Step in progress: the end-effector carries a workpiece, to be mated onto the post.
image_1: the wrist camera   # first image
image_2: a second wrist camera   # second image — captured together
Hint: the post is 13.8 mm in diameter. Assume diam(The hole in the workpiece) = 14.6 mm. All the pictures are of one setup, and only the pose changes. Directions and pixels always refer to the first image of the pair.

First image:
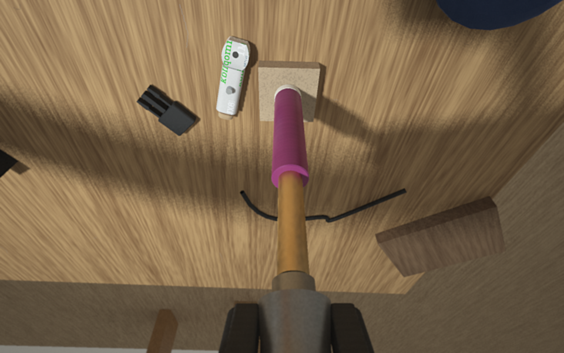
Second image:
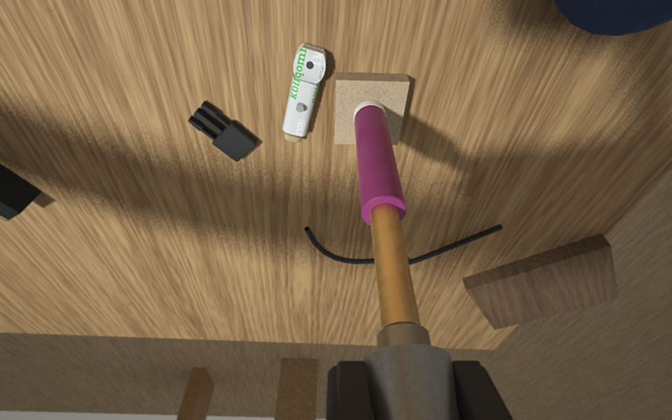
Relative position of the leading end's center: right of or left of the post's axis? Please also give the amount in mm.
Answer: 0.0 mm
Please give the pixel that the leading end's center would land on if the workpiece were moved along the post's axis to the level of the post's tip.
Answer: [293, 278]
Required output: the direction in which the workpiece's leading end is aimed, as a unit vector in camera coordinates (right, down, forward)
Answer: [0.00, -0.70, 0.72]

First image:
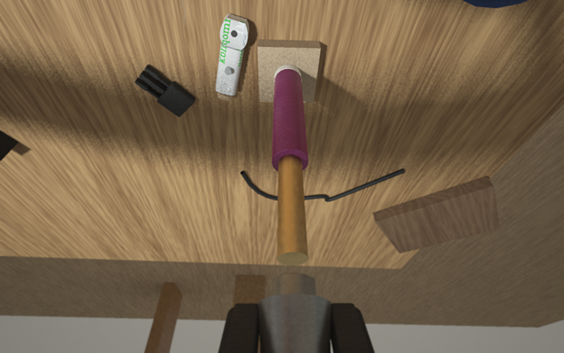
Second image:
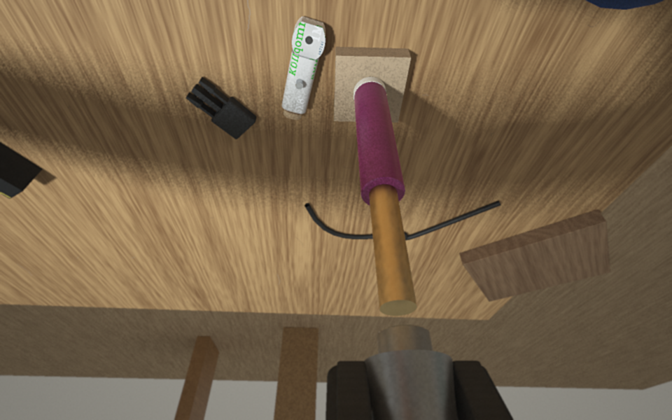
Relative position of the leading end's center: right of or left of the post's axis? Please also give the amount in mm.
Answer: Right, 0.1 mm
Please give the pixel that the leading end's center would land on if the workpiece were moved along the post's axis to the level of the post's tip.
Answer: [292, 256]
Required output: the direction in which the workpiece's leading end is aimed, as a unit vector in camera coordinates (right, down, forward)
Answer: [0.01, -0.77, 0.64]

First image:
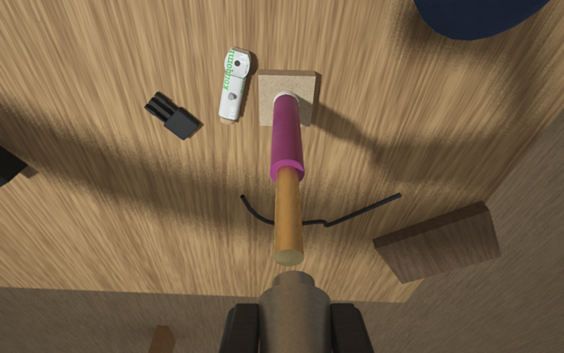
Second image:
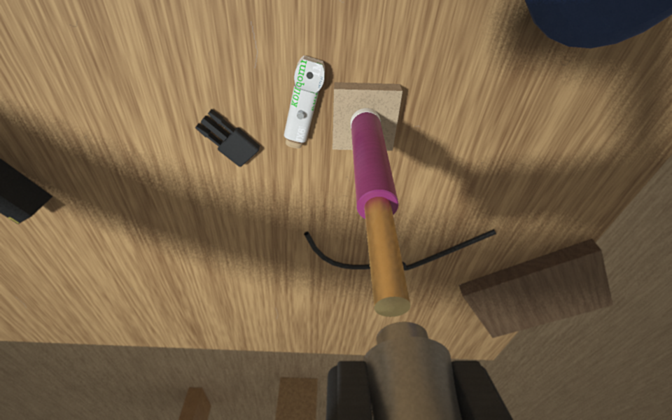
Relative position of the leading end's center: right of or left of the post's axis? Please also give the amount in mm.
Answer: Right, 1.7 mm
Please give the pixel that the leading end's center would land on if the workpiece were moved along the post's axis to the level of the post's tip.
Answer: [292, 258]
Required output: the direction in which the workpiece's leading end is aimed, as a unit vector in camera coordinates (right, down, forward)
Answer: [0.01, -0.58, 0.82]

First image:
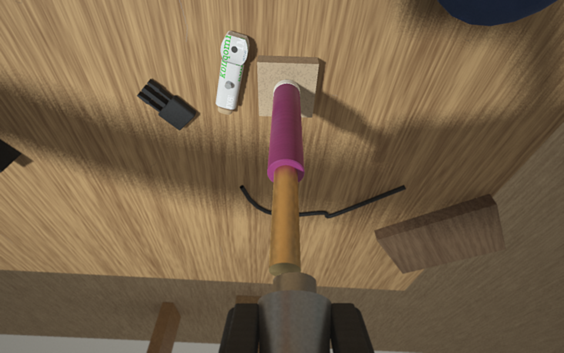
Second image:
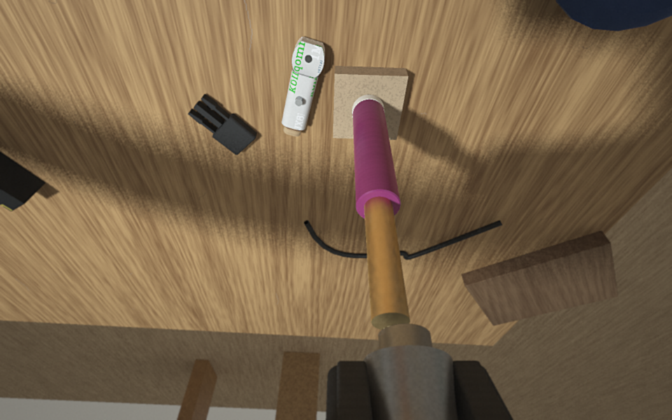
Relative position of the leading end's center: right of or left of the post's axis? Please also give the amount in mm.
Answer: Right, 4.1 mm
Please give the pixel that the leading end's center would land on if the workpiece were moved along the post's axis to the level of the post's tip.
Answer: [294, 270]
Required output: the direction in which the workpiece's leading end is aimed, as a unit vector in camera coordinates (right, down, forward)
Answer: [0.04, -0.72, 0.70]

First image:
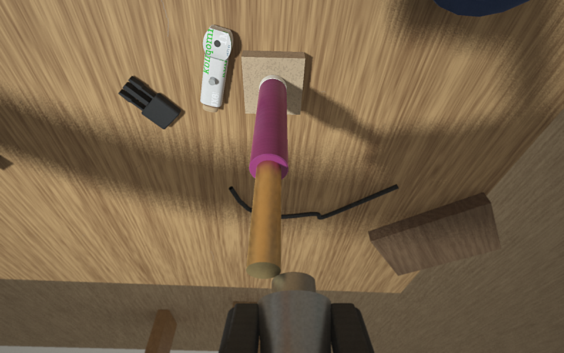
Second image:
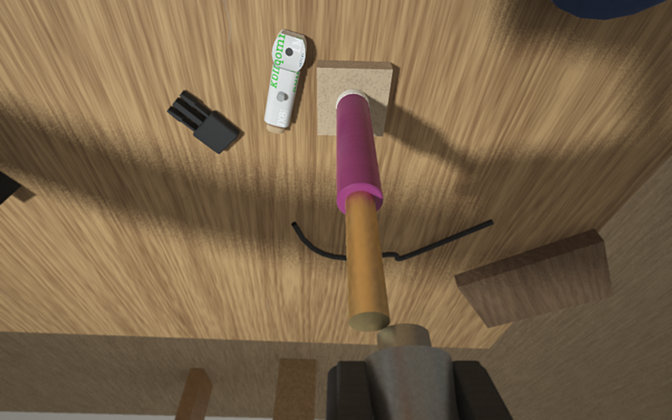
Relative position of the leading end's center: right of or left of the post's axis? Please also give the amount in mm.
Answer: Right, 12.1 mm
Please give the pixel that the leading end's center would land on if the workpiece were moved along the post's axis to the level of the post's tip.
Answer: [293, 280]
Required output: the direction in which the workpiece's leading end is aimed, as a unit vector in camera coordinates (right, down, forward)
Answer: [0.01, -0.72, 0.70]

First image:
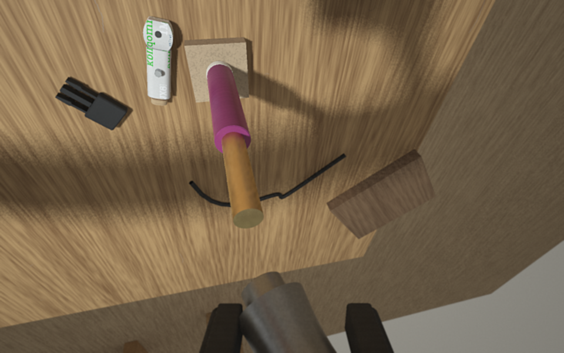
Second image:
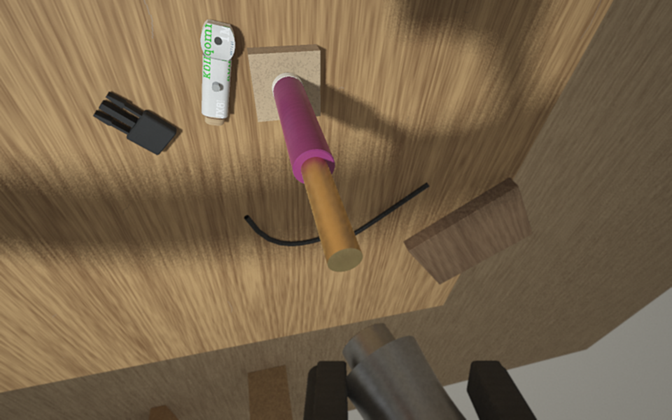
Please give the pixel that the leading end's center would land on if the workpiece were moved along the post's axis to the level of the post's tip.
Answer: [251, 234]
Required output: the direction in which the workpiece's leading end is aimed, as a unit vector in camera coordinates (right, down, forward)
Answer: [-0.48, -0.61, 0.63]
